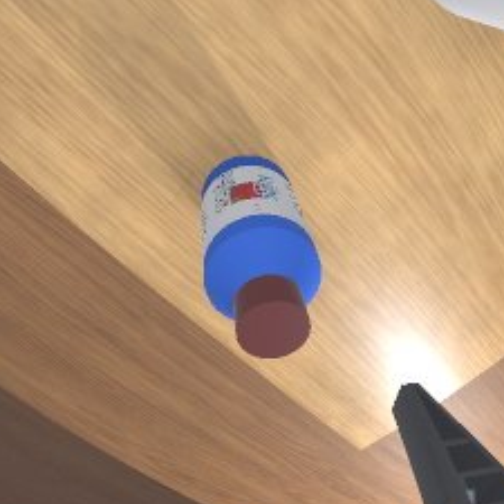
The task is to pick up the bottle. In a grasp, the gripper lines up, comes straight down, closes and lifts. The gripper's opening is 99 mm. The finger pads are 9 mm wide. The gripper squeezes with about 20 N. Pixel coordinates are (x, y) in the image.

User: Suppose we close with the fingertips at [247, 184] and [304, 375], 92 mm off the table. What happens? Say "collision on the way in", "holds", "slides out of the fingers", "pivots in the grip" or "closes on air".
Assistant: holds
